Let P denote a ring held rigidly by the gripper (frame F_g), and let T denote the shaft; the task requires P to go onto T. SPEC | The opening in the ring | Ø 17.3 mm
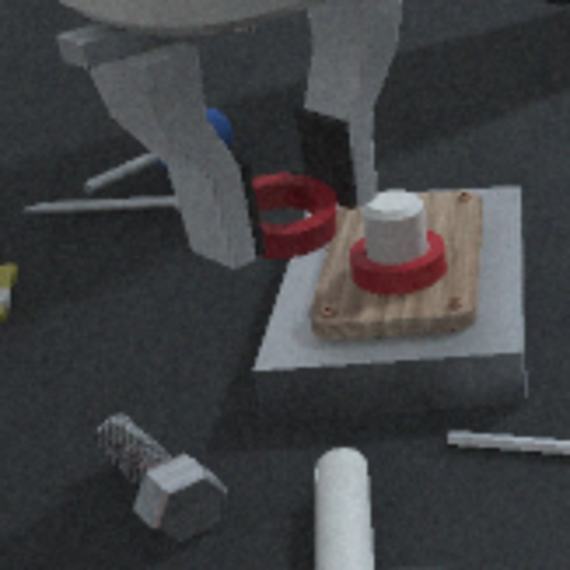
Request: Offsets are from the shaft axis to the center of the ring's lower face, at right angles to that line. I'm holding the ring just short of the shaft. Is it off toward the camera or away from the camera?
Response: It's off toward the camera.

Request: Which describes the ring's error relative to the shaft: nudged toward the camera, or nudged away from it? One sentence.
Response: It's nudged toward the camera.

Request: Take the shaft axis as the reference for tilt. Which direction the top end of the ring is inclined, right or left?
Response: It is inclined to the right.

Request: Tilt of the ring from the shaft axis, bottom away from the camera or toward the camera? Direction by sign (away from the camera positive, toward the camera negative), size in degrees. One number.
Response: 9.0

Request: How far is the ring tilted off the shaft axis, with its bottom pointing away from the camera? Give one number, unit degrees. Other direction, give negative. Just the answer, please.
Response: 9.0

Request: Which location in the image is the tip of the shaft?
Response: (391, 200)

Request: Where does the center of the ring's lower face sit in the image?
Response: (282, 228)

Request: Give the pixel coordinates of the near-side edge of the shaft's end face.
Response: (393, 210)

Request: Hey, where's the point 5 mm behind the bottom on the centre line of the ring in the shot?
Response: (281, 211)

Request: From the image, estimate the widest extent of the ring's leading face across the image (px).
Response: 111 px

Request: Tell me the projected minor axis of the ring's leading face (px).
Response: 61 px

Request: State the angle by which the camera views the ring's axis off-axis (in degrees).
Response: 54.8°

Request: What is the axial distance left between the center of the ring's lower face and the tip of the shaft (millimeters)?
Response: 8.5 mm

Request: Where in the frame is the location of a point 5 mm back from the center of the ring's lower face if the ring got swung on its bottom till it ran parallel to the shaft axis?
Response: (279, 209)

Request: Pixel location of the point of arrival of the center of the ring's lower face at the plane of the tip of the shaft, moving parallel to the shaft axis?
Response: (287, 258)

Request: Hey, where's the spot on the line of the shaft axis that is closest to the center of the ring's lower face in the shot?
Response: (388, 172)
